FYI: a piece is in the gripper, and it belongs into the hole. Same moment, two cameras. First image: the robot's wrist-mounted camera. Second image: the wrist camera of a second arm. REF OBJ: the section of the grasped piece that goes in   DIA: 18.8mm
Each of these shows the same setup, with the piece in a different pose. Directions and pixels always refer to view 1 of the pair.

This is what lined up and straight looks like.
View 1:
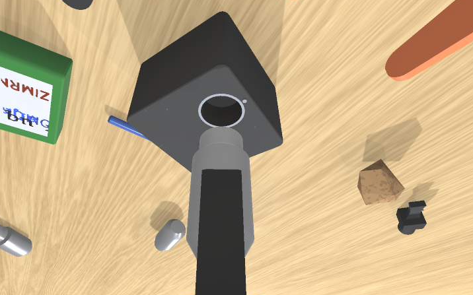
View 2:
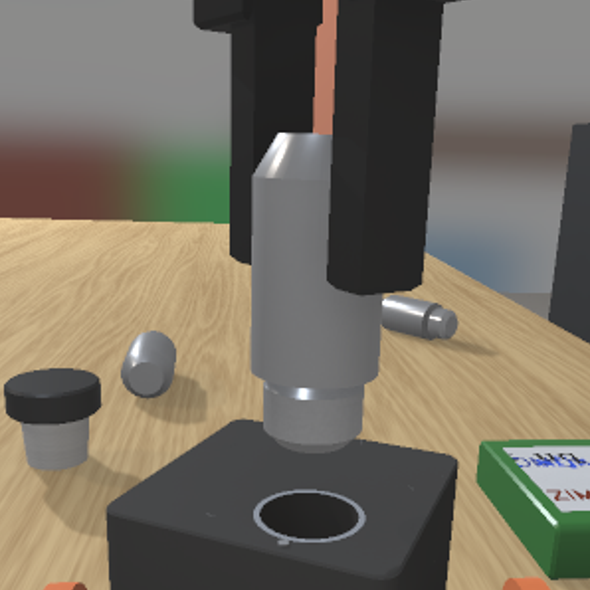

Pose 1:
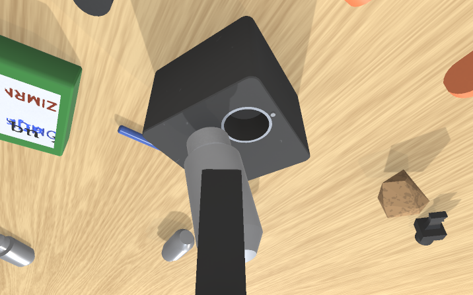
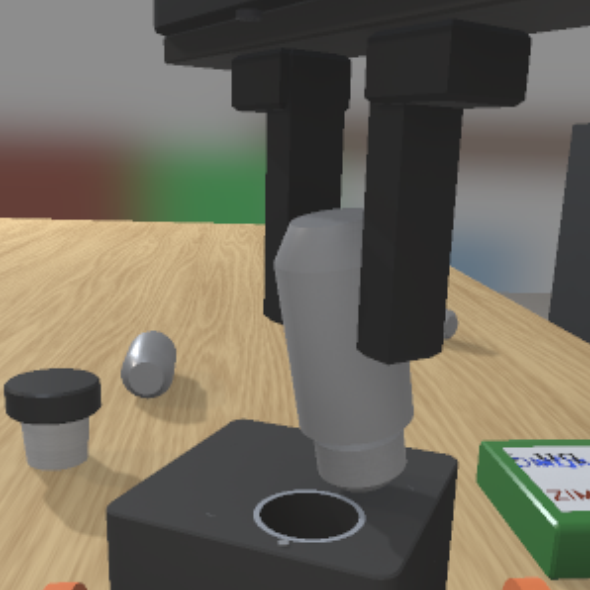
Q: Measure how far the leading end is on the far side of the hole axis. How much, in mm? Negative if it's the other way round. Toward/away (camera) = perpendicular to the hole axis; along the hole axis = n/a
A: +4.4
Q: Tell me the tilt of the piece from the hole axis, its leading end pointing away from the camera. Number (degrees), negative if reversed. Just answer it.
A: -1
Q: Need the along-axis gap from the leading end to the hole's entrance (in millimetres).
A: 2.6

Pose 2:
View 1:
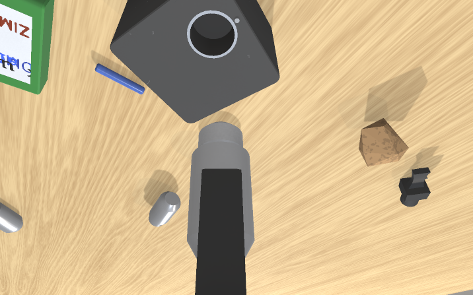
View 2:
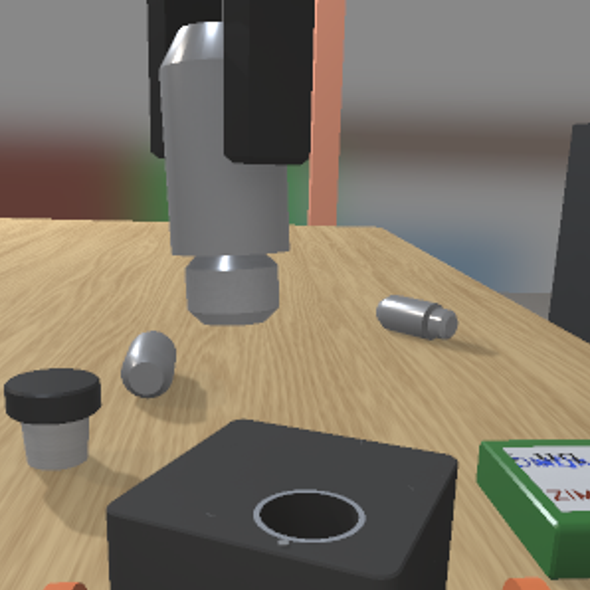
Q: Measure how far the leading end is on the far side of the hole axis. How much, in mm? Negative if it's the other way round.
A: +23.3
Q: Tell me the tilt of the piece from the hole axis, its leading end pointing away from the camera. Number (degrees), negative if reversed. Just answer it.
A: -5
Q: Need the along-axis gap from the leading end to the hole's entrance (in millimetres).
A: 34.6

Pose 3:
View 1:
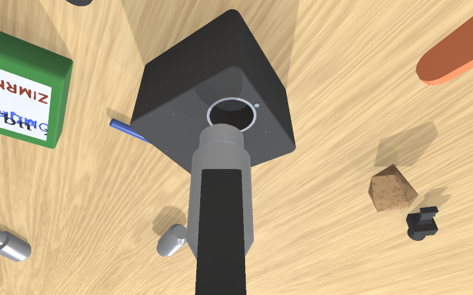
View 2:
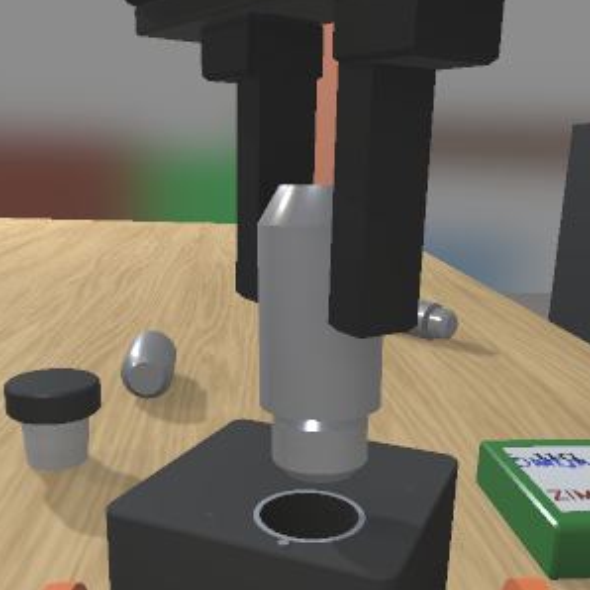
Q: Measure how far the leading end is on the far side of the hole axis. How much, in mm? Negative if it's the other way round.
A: +2.9
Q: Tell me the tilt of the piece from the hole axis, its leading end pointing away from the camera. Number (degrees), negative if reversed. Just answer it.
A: -3
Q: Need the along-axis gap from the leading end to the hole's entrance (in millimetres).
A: 7.3
